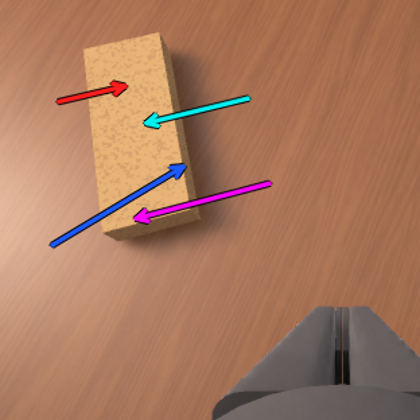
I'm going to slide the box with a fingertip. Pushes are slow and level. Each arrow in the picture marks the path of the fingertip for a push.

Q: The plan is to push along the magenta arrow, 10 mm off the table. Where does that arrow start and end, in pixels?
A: From (269, 183) to (136, 218)

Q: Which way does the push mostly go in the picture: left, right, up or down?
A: left

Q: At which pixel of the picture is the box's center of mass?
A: (139, 131)

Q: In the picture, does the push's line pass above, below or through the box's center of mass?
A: Below it

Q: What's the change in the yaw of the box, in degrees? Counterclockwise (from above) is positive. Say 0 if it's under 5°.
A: -28
